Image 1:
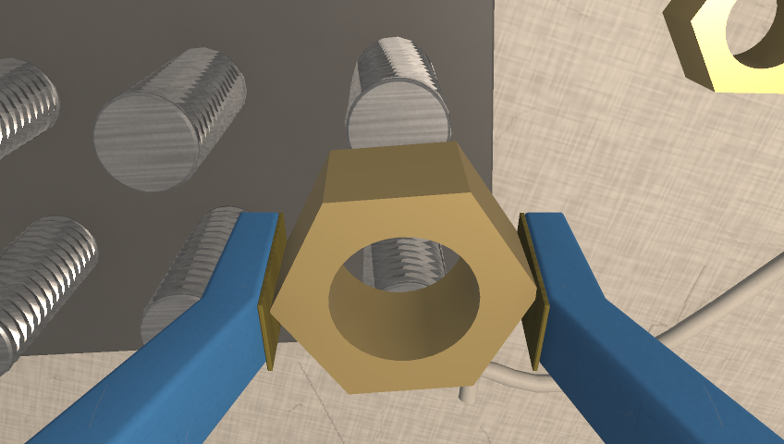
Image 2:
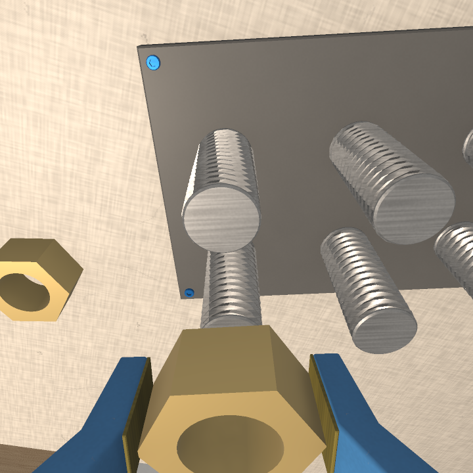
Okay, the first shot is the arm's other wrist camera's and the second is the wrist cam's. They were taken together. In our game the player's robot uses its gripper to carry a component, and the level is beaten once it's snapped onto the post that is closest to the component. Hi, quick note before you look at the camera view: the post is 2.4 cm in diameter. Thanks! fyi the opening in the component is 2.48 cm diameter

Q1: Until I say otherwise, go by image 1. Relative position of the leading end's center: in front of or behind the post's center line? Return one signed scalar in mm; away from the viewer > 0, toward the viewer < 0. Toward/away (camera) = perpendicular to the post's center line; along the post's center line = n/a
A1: 13.3
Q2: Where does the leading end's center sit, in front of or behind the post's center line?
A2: behind
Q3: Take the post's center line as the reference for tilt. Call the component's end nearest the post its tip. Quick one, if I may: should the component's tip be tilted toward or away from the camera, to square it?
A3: Away
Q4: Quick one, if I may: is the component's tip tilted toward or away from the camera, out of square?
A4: Toward
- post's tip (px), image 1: [398, 131]
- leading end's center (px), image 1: [400, 238]
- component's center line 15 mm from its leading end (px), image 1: [403, 283]
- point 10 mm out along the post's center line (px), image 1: [399, 145]
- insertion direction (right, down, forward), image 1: [-0.02, -0.41, 0.91]
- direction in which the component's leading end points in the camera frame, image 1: [-0.02, -0.49, 0.87]
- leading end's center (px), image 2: [231, 379]
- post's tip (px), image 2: [231, 340]
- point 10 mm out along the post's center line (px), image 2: [231, 362]
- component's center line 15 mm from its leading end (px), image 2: [230, 428]
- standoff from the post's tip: 26.1 mm
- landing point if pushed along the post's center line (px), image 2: [231, 313]
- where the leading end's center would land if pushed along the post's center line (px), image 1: [396, 188]
